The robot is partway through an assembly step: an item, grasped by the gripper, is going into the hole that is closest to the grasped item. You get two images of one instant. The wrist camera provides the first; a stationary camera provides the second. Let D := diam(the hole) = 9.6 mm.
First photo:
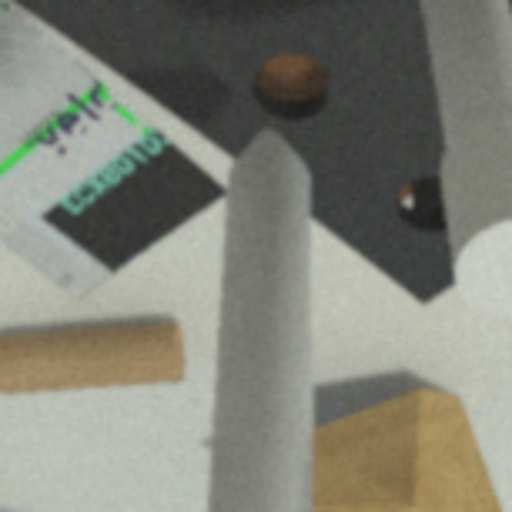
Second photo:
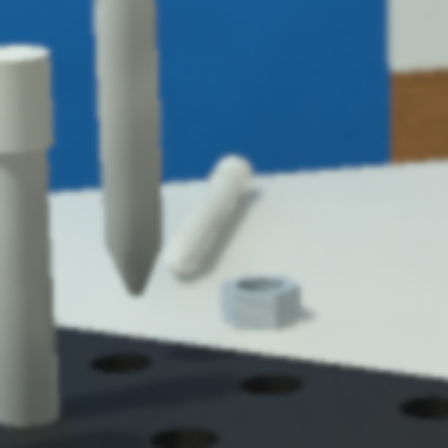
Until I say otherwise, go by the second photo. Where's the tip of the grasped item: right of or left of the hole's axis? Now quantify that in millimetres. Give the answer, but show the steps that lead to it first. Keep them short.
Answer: Tip at (136,294), hole at (121,363)
Gap along the axis ≈ 10.6 mm
Pushed straight in, it lands at (138,362)
Its miss has a component of 17.7 px right
Scale that way ≈ 6.64 px/mm
Offset = 17.7 / 6.64 = 2.7 mm
So: 2.7 mm right

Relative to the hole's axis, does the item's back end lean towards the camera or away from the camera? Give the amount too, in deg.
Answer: 0°

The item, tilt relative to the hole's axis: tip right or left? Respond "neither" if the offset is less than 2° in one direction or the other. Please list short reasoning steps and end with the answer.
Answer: Tip at (136,294)
30 mm back along its center line: (128,100)
If it were straight, that would be at (128,100)
The difference has a component of 0.0 px left
At about 6.79 px/mm, that's 0.0 / 6.79 = 0.0 mm
Its back end leans asin(0.0 / 30) = 0° that way
So: neither
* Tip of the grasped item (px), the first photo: (269,137)
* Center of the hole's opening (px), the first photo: (292,88)
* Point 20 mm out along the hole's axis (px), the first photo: (293,191)
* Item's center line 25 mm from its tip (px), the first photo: (266,287)
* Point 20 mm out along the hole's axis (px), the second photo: (116,235)
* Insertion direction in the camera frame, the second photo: [0.03, 0.98, 0.19]
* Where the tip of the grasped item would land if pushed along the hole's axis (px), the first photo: (270,85)

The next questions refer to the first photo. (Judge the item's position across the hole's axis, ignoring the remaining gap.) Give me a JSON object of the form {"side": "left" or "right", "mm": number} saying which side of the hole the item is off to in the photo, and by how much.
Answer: {"side": "left", "mm": 2.7}

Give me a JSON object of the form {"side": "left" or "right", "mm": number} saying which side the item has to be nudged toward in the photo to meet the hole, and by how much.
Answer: {"side": "right", "mm": 2.7}
